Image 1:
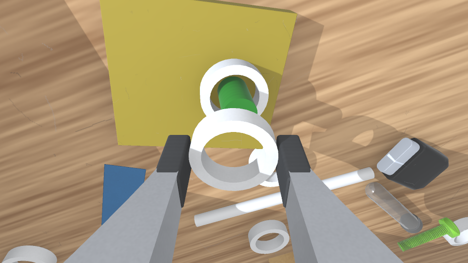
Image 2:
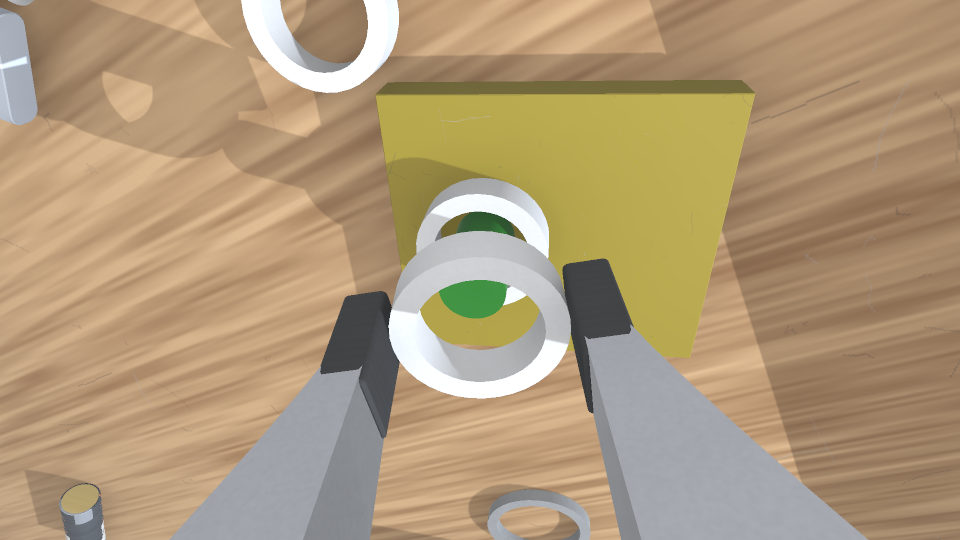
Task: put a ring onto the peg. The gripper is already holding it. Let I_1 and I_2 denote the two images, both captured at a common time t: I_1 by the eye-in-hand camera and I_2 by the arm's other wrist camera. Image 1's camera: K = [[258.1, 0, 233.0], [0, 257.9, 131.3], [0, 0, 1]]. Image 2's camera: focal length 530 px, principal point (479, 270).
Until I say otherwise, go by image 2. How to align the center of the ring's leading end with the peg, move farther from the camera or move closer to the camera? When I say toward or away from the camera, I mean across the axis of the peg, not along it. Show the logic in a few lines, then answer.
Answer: Image 2: leading end at (479, 303), peg at (472, 292)
Image 1: leading end at (233, 144), peg at (240, 114)
Let g be the gap along the axis, d the offset away from image 2's camera, and s the offset to the right in image 2
s ≈ 1.9 mm
In image 2 it looks 1.7 mm out along the axis: 0.61 g + 0.79 d - 0.01 s = 1.7
In image 1 it looks 9.2 mm out along the axis: 0.51 g - 0.69 d - 0.51 s = 9.2
Solving: g = 11.2 mm, d = -6.5 mm
=> farther

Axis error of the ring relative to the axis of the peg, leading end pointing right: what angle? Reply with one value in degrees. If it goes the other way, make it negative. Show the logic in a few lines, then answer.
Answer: Leading end at (479, 303)
10 mm back along its center line: (479, 341)
If it were straight, that would be at (471, 342)
The difference has a component of 8.1 px right
At about 6.34 px/mm, that's 8.1 / 6.34 = 1.3 mm
Its back end leans asin(1.3 / 10) = 7° that way, so its leading end points left
=> -7

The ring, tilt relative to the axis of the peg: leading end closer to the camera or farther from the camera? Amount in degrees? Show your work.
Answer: If it were straight, the ring would be seen about 39° from end-on
It's seen about 37° from end-on
Its back end leans 39 - 37 = 2° closer to the camera, so its leading end points farther from the camera
=> farther, 2°

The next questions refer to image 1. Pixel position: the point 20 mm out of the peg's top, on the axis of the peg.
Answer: (250, 145)

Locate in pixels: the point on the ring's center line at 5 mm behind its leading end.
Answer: (233, 153)

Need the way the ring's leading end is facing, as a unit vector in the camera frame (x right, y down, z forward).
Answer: [0.00, -0.55, 0.84]

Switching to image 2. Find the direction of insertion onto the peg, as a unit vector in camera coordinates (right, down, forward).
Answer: [0.13, -0.56, 0.82]

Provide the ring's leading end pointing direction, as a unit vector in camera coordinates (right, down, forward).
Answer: [0.00, -0.55, 0.84]

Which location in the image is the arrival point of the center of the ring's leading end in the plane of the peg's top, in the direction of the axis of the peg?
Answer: (487, 268)

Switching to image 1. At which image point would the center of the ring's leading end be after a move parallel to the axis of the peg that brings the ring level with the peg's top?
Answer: (229, 127)

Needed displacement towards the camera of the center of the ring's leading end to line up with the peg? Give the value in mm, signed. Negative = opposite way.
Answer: +4.3

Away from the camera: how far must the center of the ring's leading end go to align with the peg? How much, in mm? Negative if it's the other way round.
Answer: -4.3

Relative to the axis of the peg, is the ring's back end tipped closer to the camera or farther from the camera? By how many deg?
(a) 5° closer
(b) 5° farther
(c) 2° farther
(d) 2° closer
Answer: d

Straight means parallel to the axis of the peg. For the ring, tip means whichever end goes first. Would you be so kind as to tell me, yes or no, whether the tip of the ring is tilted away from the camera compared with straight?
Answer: Yes
